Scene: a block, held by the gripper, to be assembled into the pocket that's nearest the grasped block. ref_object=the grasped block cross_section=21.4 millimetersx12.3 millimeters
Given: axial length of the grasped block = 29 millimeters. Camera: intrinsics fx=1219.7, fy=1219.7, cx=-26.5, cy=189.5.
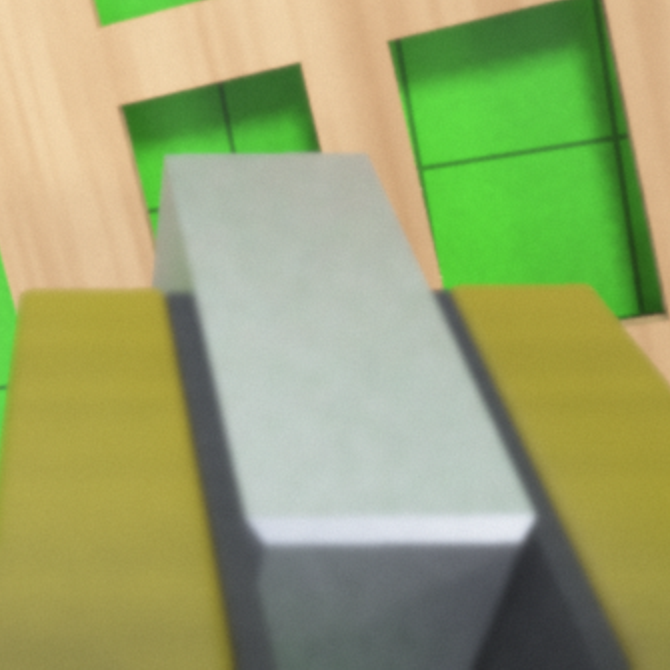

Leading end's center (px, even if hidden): (242, 279)
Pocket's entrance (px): (243, 234)
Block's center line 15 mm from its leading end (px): (290, 451)
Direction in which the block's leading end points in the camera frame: [0.00, -0.59, 0.81]
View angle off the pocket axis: 14.5 deg
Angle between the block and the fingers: 0.0 deg
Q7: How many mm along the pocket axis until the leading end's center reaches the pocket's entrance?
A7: Hard to tell when looking along the axis: probably 0 to 10 mm. A side view would help.
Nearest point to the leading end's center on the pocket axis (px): (231, 261)
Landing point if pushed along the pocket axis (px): (253, 251)
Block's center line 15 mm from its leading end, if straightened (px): (215, 351)
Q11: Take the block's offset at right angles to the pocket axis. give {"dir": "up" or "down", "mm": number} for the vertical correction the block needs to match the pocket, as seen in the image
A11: {"dir": "up", "mm": 1.2}
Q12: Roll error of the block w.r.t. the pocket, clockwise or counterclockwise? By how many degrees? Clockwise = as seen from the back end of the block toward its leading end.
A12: 19.1 deg clockwise
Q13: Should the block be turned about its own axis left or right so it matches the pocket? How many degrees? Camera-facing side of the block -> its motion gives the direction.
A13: 19.1 deg left
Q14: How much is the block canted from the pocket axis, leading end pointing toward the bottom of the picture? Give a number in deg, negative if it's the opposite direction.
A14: -24.3
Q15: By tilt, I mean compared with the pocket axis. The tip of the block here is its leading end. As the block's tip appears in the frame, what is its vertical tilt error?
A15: Tip tilted up
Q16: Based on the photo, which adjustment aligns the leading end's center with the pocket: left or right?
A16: Left
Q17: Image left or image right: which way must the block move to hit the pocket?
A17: Image left
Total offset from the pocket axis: 1.4 mm
